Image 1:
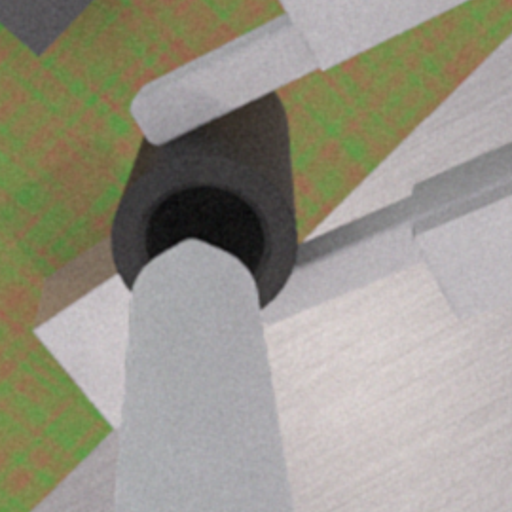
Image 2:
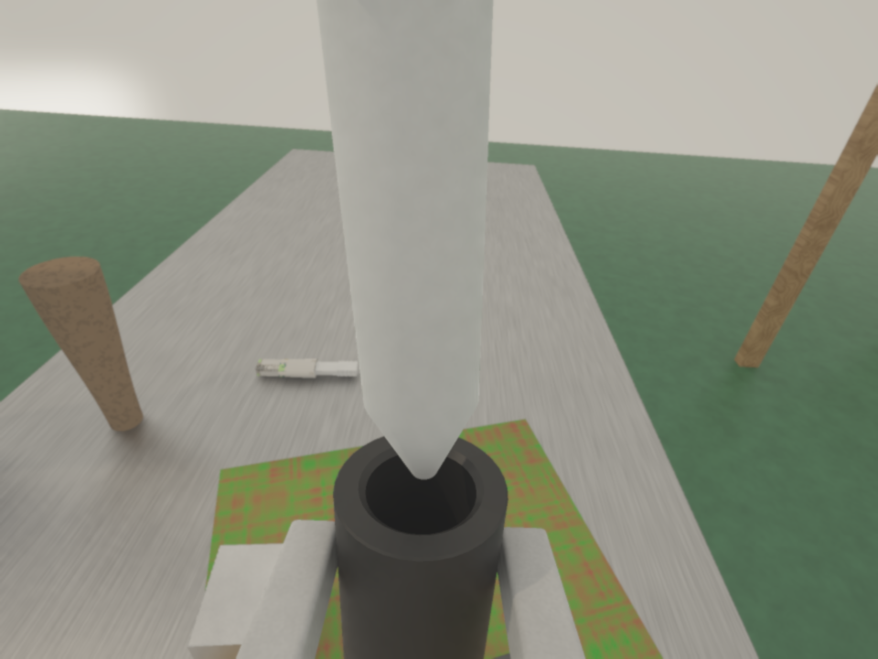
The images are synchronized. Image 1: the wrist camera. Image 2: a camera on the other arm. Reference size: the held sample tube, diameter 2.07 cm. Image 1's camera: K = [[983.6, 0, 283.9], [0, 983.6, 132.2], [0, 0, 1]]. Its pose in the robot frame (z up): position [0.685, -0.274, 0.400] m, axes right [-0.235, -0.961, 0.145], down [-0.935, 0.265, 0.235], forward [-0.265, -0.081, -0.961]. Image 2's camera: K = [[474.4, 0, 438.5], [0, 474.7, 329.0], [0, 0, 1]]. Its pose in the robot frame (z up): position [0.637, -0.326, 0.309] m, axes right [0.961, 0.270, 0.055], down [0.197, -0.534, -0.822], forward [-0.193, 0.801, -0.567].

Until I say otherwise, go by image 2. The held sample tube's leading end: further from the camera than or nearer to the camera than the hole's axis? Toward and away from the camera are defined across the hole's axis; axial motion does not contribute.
Further
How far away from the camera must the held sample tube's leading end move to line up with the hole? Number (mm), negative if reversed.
-2.2
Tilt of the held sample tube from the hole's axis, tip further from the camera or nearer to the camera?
Further
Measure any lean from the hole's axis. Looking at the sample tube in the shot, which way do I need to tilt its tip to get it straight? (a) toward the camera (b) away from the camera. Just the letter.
a
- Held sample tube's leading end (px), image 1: (191, 252)
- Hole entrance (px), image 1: (204, 244)
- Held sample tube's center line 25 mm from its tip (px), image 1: (195, 323)
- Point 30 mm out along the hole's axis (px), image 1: (193, 327)
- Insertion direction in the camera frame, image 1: [-0.02, -0.31, 0.95]
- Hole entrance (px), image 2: (421, 483)
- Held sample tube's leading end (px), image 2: (424, 469)
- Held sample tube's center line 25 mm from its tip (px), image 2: (420, 365)
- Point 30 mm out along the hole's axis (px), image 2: (427, 349)
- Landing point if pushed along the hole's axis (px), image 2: (424, 475)
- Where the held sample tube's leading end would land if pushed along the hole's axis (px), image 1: (192, 248)
